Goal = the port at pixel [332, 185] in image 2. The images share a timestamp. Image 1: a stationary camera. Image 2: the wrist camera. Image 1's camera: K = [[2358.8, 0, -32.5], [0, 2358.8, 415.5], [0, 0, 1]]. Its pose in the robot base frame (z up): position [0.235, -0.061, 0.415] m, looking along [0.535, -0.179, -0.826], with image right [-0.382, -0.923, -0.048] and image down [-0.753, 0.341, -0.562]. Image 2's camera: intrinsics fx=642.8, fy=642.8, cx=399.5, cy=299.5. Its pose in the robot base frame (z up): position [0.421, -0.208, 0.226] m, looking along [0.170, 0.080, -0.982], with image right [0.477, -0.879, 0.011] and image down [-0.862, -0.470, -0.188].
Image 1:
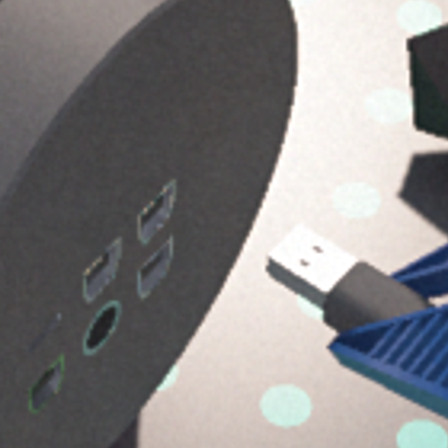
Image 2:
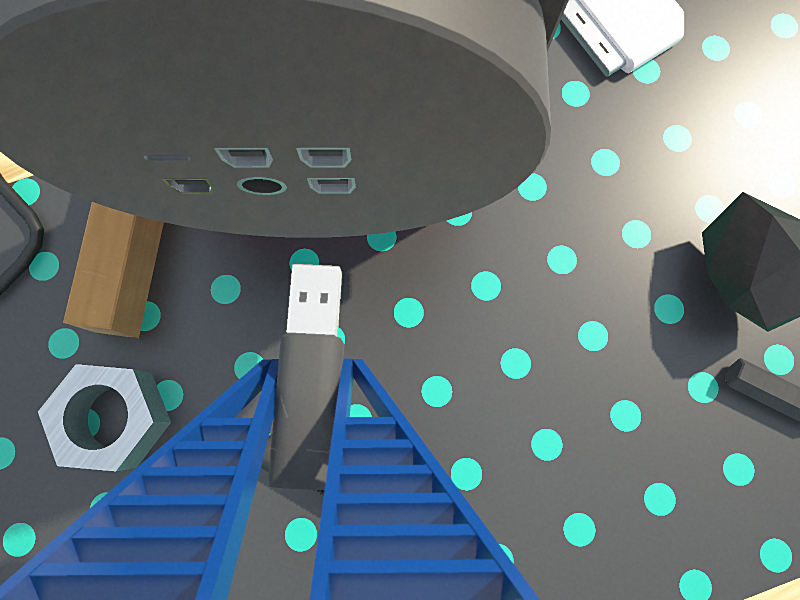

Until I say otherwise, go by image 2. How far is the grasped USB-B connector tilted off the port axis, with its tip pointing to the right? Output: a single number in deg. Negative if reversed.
4
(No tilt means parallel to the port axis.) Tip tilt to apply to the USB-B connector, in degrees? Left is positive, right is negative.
+4°
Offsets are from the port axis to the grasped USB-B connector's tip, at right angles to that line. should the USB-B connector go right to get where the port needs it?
yes
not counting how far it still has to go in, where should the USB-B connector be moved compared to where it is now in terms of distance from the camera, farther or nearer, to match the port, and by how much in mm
farther, 23.1 mm
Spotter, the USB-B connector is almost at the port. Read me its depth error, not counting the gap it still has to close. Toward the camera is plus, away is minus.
+23.1 mm
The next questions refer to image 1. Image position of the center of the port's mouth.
(154,270)
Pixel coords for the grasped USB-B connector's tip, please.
(280,252)
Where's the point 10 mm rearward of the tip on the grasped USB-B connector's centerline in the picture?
(331,284)
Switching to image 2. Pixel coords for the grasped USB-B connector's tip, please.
(318,269)
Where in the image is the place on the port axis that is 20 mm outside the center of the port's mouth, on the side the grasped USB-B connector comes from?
(331,275)
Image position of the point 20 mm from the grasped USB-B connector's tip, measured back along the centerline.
(309,385)
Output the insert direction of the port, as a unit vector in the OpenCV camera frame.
[-0.01, -0.98, 0.19]
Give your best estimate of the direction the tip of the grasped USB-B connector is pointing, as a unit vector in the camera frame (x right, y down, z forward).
[0.05, -0.98, 0.19]
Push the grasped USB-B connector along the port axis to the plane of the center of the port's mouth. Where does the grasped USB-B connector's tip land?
(321,139)
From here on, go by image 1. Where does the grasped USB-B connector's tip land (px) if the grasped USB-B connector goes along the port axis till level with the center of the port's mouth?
(157,182)
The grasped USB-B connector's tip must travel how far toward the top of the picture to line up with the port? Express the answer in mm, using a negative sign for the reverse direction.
-12.9
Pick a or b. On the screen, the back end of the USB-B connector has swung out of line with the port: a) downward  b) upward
a
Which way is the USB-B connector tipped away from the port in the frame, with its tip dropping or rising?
rising
